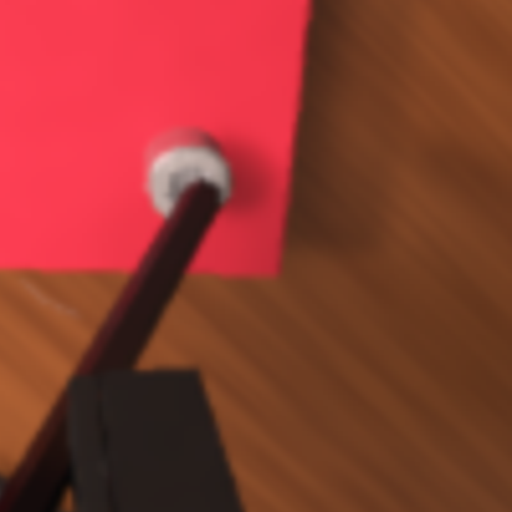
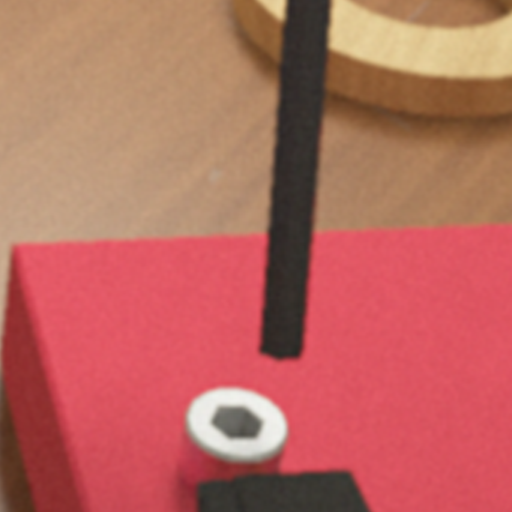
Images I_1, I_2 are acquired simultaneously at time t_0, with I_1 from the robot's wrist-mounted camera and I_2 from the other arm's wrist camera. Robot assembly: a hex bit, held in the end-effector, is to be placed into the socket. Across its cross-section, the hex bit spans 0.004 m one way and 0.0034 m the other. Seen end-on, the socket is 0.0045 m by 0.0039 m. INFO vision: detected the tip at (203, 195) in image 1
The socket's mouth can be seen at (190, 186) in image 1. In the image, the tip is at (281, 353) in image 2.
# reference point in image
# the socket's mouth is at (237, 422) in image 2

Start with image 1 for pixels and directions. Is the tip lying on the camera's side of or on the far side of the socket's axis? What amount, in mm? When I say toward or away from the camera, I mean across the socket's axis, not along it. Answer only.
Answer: 2.1 mm to the camera's side
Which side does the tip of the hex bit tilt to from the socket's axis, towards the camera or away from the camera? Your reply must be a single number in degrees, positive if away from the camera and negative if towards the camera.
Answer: 6
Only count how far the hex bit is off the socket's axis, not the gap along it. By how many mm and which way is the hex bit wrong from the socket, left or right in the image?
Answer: 1.0 mm right
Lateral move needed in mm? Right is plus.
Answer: -1.0 mm
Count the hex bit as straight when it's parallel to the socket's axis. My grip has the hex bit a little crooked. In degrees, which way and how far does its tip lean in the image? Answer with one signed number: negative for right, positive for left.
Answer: -17°
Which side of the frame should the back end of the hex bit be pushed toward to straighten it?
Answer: Right
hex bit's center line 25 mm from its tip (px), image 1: (140, 307)
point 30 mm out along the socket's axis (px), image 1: (229, 328)
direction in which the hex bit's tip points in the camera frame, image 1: [0.30, -0.37, 0.88]
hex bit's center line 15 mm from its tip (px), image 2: (295, 172)
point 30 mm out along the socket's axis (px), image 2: (299, 117)
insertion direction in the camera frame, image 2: [-0.06, 0.77, 0.63]
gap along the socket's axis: 7.4 mm
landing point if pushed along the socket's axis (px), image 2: (266, 423)
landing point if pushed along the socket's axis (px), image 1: (195, 165)
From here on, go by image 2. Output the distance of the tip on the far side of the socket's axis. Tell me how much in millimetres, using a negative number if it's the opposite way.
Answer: 0.6
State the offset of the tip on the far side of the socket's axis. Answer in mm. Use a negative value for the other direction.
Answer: 0.6
